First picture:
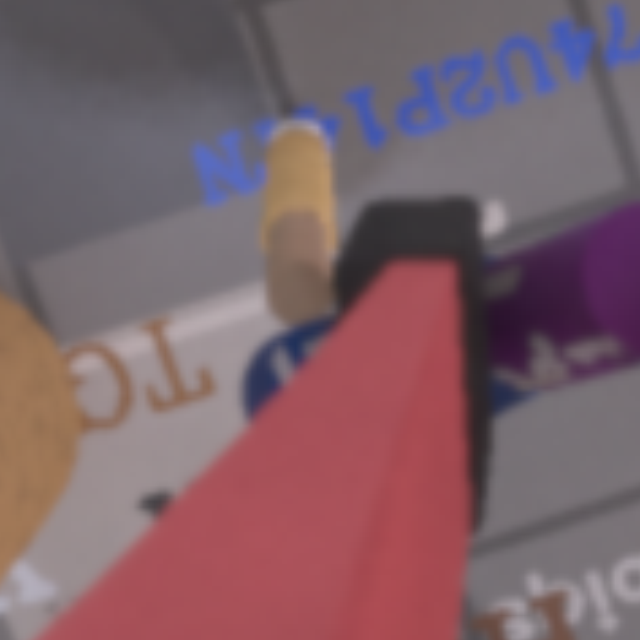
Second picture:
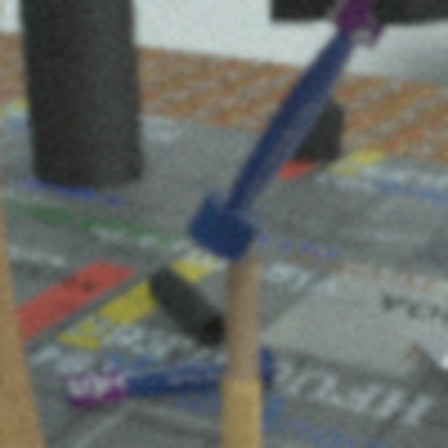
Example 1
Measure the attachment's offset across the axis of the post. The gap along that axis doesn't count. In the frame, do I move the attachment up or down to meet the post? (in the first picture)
up
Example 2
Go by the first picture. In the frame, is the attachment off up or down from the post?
down
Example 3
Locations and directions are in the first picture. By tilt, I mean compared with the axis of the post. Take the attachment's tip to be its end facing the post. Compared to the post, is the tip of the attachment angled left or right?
Left.
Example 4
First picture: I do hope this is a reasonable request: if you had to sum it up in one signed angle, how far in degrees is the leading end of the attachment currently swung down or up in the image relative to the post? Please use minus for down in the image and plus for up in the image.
-20.8°
